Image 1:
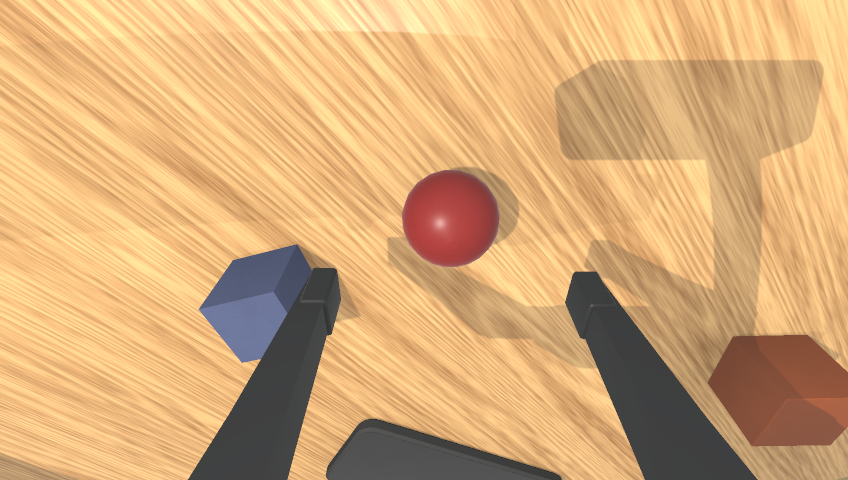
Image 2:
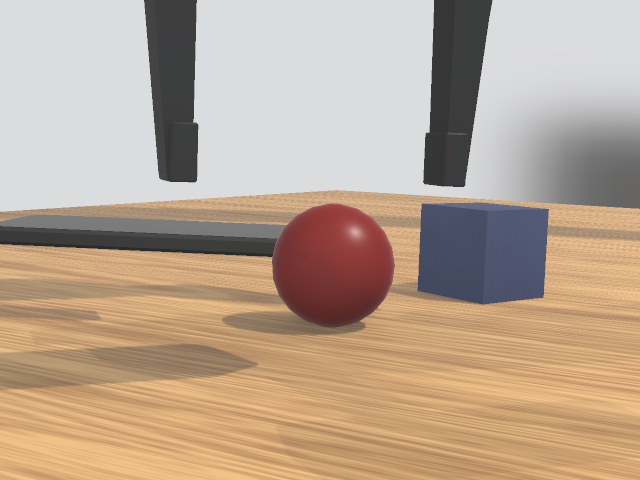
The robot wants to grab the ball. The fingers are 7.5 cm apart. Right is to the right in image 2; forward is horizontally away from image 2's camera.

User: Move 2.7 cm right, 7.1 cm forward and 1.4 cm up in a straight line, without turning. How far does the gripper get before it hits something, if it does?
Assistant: All the way
